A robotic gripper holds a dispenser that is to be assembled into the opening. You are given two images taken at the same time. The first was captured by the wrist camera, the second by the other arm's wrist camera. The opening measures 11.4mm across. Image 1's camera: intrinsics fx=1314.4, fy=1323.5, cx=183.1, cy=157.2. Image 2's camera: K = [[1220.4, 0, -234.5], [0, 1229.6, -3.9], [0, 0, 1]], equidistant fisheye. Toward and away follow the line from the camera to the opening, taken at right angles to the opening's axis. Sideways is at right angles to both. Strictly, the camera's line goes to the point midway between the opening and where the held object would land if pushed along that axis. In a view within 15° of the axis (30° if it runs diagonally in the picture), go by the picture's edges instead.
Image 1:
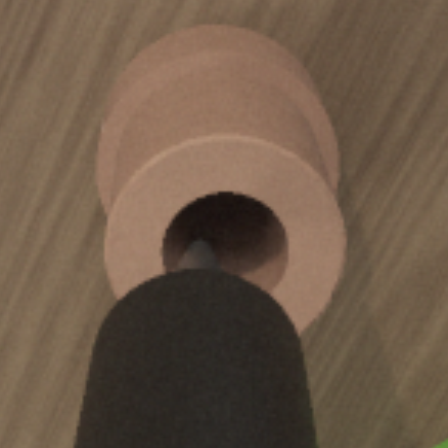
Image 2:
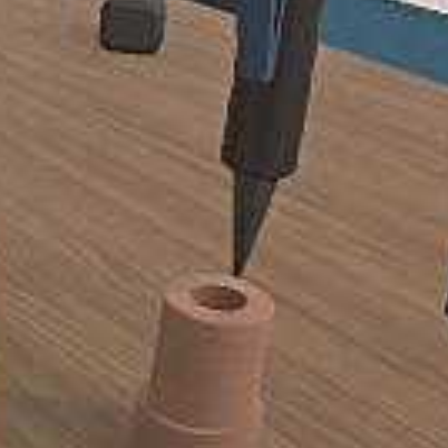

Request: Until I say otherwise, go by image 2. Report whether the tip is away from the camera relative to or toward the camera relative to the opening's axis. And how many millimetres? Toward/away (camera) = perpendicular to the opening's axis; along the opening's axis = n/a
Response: 1.7 mm away

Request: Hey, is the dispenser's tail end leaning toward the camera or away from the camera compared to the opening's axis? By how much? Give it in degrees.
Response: 0.9° away

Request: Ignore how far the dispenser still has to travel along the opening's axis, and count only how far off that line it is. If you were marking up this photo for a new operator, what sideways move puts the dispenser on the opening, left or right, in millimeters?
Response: Left, 2.6 mm

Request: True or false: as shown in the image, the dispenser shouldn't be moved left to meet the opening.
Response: False

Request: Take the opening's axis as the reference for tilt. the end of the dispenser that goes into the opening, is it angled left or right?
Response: left
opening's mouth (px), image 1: [225, 252]
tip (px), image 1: [199, 250]
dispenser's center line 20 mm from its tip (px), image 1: [197, 352]
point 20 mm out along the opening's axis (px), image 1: [234, 355]
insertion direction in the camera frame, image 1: [-0.01, -0.31, 0.95]
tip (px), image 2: [236, 275]
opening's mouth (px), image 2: [219, 297]
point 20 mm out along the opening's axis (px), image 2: [235, 199]
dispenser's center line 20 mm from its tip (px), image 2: [255, 175]
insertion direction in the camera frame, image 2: [-0.03, 0.98, 0.21]
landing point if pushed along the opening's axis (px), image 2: [233, 296]
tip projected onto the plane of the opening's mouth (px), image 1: [198, 231]

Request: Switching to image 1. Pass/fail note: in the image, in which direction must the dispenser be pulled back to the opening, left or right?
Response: Right

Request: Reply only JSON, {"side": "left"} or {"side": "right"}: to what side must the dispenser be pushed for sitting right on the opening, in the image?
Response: {"side": "right"}
